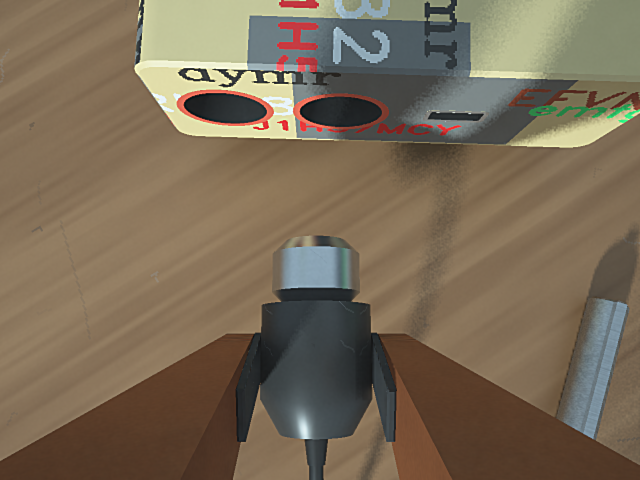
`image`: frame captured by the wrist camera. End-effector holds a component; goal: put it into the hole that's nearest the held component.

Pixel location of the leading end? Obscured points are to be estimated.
(315, 241)
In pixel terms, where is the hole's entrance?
(340, 112)
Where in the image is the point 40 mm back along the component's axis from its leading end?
(316, 432)
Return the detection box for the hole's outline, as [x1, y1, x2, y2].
[299, 96, 382, 126]
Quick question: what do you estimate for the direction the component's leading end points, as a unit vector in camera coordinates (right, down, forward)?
[0.00, -0.98, 0.19]
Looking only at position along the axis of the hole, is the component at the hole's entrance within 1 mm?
no
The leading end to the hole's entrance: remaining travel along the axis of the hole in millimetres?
31.6 mm
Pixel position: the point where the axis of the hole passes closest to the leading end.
(337, 245)
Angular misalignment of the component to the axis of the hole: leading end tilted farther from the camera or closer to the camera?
farther
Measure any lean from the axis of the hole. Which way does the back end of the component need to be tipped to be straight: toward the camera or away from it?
The back end needs to be tipped away from the camera.
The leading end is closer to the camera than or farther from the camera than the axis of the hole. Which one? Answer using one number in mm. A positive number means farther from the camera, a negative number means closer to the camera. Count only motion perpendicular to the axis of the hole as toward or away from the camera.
-5.1
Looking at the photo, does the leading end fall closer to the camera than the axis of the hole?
yes
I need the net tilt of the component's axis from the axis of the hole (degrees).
4.3 degrees
